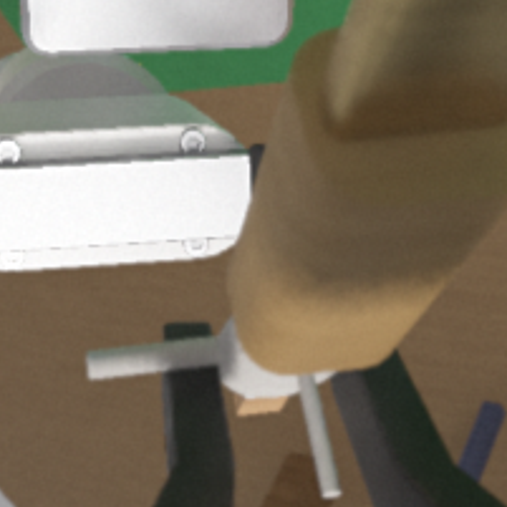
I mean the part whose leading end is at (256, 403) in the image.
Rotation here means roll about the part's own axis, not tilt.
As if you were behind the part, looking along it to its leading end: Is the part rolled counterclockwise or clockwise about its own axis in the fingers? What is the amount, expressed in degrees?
counterclockwise, 7°

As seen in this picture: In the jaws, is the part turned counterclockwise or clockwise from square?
counterclockwise

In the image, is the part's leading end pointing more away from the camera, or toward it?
away
